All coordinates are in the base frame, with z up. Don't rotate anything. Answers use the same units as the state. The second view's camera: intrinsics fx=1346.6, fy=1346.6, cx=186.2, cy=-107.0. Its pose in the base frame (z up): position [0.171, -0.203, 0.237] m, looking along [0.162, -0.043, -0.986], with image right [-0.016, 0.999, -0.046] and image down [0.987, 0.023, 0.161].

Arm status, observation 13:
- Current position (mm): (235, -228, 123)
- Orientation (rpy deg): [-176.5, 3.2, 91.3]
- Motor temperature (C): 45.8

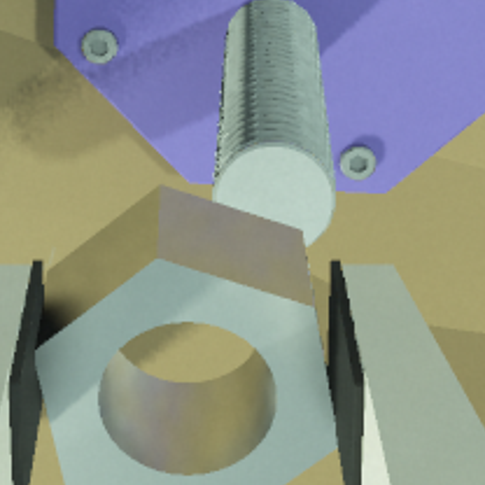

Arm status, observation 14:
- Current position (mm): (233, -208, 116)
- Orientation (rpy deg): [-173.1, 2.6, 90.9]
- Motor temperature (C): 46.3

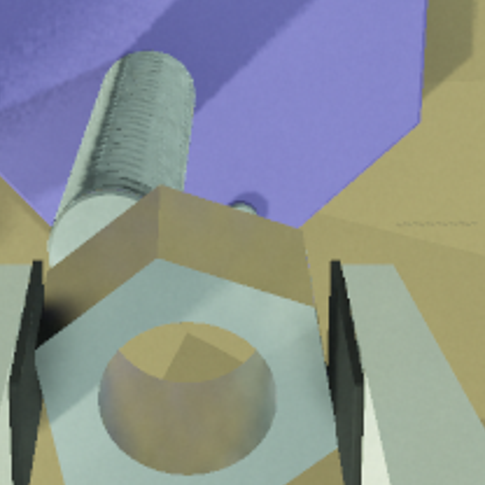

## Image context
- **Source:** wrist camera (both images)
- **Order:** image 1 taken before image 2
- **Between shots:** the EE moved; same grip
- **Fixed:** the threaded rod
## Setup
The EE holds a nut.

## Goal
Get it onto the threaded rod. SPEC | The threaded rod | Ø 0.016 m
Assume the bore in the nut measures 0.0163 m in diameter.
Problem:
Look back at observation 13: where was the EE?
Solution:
(235, -228, 123)
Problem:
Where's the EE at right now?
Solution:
(233, -208, 116)
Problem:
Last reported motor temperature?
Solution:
46.3 C
